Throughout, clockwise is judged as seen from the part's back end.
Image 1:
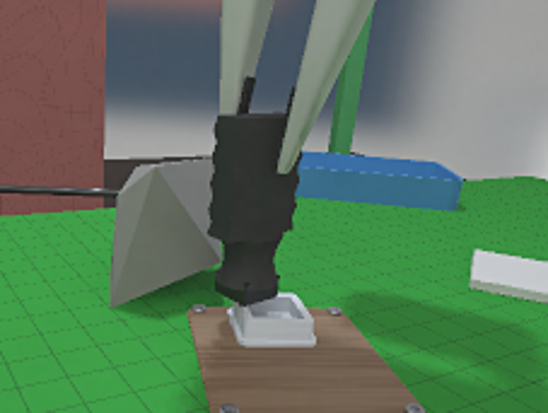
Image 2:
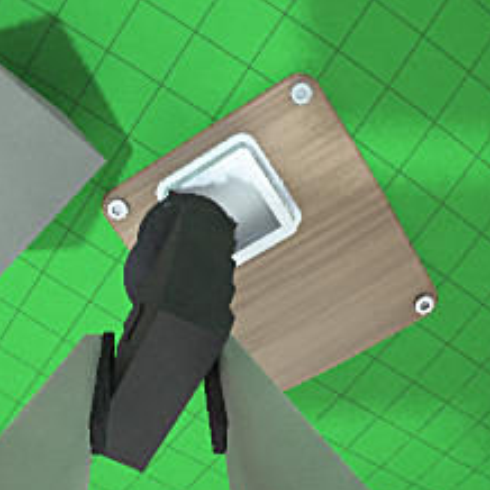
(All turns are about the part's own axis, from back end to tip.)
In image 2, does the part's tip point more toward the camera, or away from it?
away

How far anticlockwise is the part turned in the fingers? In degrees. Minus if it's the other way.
-25
